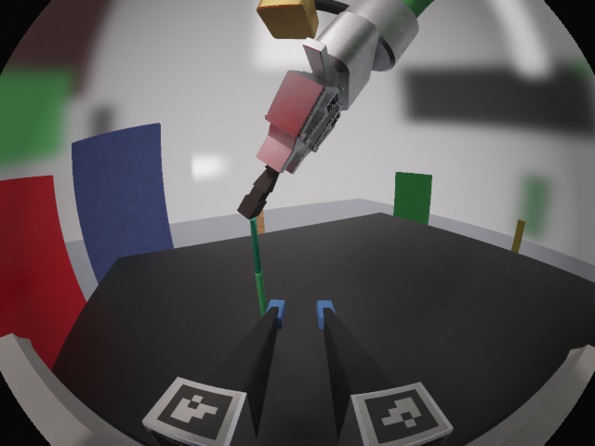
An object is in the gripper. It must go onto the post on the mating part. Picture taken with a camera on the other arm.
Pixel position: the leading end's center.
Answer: [248, 213]
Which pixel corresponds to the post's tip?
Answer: [253, 218]
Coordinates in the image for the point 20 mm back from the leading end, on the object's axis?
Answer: [259, 193]
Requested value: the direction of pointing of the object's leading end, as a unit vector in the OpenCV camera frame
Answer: [-0.54, 0.79, 0.30]
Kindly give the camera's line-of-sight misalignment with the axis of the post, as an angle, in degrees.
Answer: 76°
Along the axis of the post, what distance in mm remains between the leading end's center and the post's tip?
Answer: 4.9 mm
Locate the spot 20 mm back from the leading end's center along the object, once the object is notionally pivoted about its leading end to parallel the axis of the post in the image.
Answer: [246, 189]
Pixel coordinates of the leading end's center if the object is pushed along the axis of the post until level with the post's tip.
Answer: [248, 219]
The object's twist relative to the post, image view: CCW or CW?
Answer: CW
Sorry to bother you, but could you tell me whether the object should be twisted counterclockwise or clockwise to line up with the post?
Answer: Counterclockwise
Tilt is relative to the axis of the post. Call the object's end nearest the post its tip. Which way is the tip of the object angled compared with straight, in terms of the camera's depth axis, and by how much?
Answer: Away from the camera, 14°
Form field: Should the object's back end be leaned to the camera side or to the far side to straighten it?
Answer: The back end should be leaned 14° to the far side.
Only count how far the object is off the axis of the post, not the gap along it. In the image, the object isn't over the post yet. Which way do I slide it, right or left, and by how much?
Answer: Right, 3.8 mm
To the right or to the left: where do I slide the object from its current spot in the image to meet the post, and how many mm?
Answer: To the right, 3.8 mm
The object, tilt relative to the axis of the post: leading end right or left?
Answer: Left
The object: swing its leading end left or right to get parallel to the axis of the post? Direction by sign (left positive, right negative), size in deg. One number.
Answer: -32
